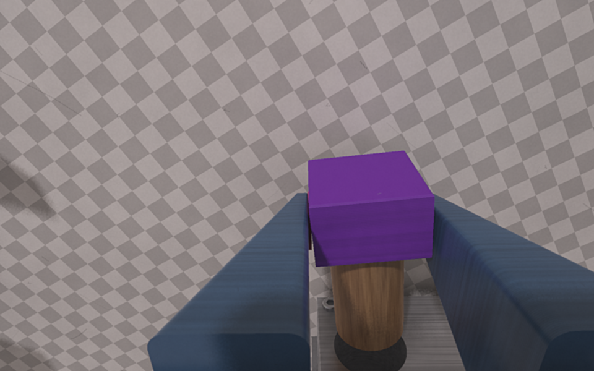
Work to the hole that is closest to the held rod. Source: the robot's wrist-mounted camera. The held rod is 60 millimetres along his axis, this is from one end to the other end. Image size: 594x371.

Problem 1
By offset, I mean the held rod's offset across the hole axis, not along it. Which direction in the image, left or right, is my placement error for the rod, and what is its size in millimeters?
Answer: Left, 0.8 mm

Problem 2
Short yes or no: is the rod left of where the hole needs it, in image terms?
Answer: Yes

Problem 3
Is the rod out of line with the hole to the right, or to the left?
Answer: left

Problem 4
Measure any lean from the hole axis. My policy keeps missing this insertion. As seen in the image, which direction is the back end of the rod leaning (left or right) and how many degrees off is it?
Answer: Left, 5 degrees

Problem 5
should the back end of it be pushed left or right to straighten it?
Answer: right

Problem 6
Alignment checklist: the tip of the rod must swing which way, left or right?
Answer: left

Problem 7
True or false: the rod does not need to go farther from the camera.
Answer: True

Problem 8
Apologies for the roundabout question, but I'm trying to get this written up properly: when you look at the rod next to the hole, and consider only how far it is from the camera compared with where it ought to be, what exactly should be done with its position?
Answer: Move it closer to the camera

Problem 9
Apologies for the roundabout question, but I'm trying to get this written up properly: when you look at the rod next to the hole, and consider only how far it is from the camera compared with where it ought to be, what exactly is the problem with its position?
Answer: It's too far from the camera
